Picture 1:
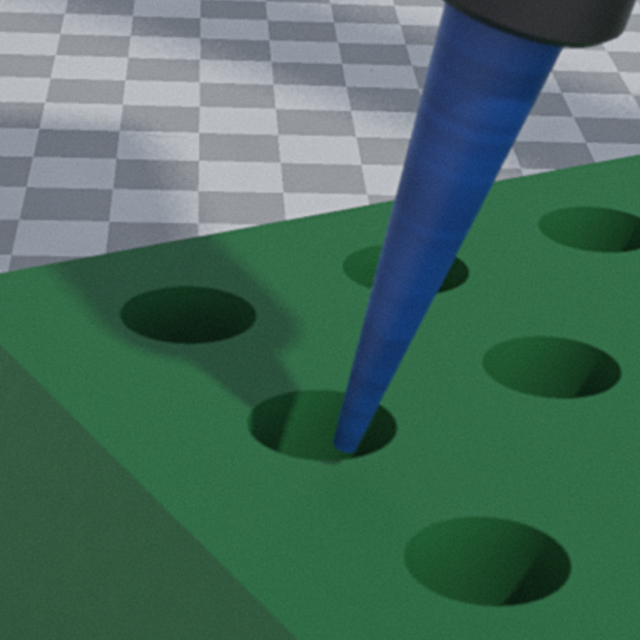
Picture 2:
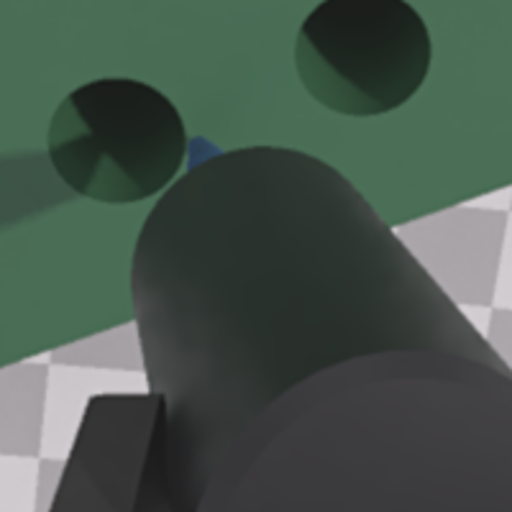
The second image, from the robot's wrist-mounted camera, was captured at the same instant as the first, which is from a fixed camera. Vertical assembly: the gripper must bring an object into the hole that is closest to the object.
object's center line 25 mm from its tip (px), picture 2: [224, 199]
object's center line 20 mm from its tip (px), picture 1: [410, 272]
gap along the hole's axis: 2.5 mm
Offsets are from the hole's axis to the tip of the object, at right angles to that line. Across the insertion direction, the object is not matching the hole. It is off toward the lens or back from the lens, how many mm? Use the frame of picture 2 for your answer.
Toward the lens, 2.2 mm.
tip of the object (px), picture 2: [198, 146]
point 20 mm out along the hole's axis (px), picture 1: [331, 239]
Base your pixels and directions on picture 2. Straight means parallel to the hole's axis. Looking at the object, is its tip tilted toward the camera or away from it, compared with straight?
away
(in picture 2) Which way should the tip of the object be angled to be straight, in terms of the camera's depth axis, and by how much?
Toward the camera, 15°
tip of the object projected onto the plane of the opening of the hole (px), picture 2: [200, 136]
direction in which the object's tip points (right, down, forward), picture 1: [-0.32, 0.85, 0.41]
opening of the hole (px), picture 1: [322, 424]
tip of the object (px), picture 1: [344, 445]
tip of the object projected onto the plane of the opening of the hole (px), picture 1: [343, 468]
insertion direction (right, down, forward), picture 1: [-0.07, 0.94, 0.34]
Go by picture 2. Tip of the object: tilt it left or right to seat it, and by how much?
Right by 6°
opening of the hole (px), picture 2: [117, 141]
